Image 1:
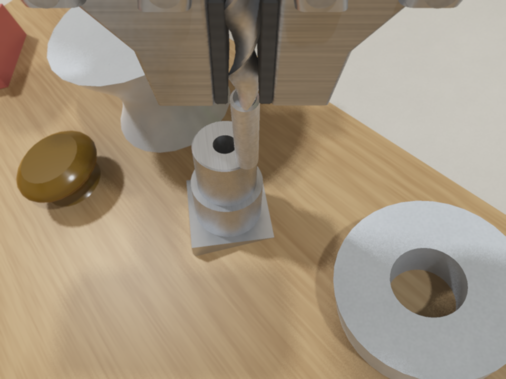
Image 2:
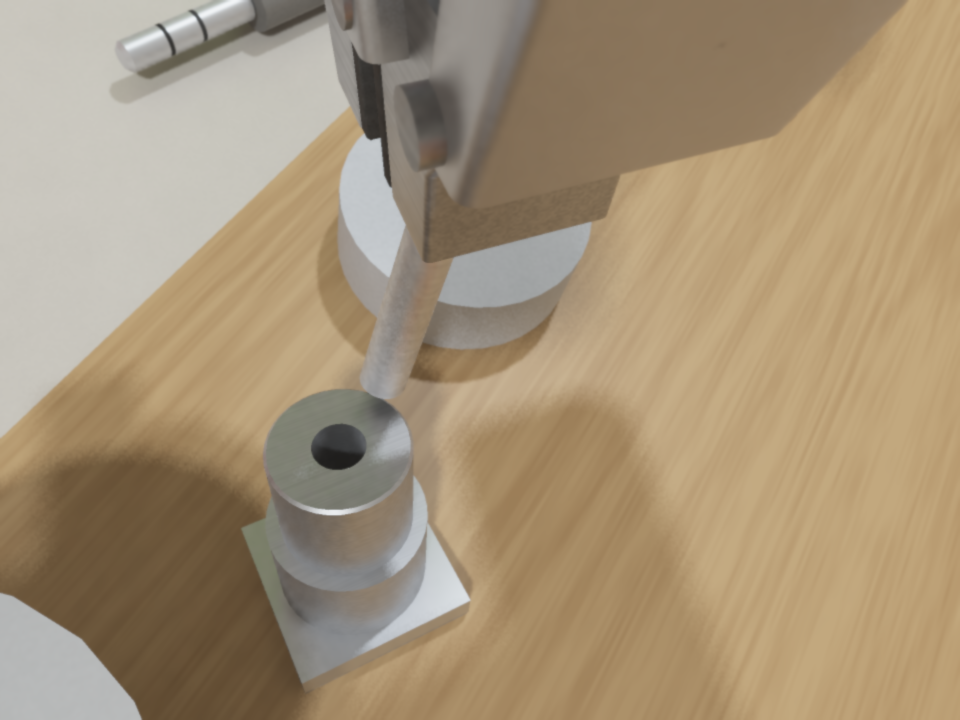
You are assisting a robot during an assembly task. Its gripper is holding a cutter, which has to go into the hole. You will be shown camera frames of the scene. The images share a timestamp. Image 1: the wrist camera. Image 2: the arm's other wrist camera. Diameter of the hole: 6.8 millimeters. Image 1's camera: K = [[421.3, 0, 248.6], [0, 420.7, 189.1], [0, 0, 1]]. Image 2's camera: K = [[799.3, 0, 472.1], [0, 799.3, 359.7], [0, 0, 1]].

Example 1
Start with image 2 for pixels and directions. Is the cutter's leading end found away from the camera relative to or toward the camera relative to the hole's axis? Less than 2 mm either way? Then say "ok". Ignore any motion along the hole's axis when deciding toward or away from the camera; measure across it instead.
away
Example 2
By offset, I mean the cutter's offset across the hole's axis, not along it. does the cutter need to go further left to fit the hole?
yes
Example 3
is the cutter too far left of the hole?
no
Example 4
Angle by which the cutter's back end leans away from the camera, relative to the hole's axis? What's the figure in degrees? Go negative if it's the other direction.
2
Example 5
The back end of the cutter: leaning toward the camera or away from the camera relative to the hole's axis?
away
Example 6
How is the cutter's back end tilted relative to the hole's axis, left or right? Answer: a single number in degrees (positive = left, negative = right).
-14
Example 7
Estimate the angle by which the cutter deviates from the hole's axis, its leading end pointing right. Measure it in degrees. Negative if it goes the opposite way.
-14
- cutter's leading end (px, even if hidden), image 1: (247, 159)
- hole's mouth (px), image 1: (224, 144)
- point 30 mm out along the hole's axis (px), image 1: (219, 54)
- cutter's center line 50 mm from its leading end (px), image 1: (242, 21)
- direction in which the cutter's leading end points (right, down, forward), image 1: [0.01, 0.35, 0.94]
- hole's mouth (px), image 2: (338, 446)
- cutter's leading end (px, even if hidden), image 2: (381, 383)
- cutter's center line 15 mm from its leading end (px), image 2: (409, 300)
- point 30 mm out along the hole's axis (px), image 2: (317, 270)
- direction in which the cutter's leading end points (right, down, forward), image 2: [-0.29, 0.65, 0.70]
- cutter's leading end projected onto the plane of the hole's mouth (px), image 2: (382, 394)
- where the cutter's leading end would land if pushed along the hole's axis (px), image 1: (246, 165)
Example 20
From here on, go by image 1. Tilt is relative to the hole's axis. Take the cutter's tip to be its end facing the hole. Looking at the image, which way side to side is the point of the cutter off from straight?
Right
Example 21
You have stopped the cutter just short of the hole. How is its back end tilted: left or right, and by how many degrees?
Left, 2°
